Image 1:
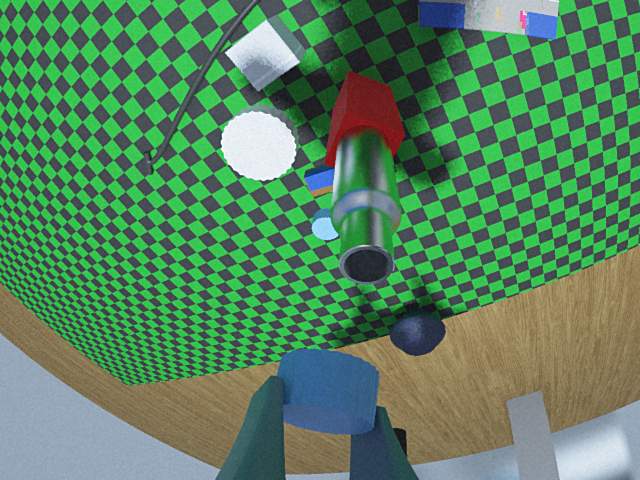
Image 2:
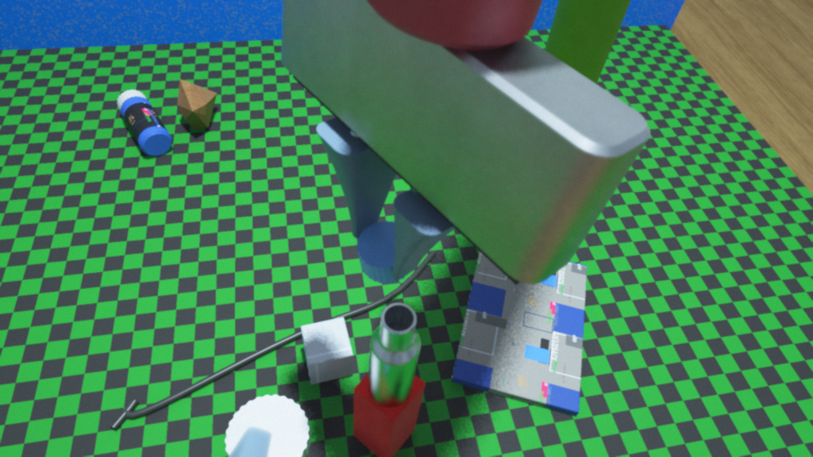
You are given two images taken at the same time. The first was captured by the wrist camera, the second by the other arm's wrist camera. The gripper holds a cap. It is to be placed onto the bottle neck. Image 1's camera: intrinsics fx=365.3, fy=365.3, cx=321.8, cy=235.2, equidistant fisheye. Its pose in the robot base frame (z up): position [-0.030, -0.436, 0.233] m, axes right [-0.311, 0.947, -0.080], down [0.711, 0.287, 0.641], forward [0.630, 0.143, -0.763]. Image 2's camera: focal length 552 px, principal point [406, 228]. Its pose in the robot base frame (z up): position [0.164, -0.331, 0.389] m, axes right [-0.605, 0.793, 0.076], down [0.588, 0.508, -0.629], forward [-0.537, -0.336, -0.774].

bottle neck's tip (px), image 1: [366, 266]
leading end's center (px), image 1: [329, 370]
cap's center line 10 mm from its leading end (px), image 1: [322, 409]
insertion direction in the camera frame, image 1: [0.08, -0.64, 0.76]
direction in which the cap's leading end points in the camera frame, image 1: [0.18, -0.72, 0.67]
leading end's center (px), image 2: [387, 259]
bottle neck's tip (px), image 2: [398, 317]
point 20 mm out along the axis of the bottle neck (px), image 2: [401, 296]
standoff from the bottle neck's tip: 39.8 mm
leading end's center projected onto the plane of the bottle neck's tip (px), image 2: [383, 306]
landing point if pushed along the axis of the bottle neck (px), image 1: [338, 257]
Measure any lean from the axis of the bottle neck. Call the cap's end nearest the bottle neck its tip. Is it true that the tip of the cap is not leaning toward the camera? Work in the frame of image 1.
No
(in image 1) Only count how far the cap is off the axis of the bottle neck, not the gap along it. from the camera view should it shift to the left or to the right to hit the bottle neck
to the right
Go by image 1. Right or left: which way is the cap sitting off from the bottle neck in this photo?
left
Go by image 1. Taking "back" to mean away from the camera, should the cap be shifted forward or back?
back
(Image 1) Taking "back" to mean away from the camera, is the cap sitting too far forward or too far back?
too far forward
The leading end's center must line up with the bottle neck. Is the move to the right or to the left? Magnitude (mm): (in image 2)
right, 8.1 mm
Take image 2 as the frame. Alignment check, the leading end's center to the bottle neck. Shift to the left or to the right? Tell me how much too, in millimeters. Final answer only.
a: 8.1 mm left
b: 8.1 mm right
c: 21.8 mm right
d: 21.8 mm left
b
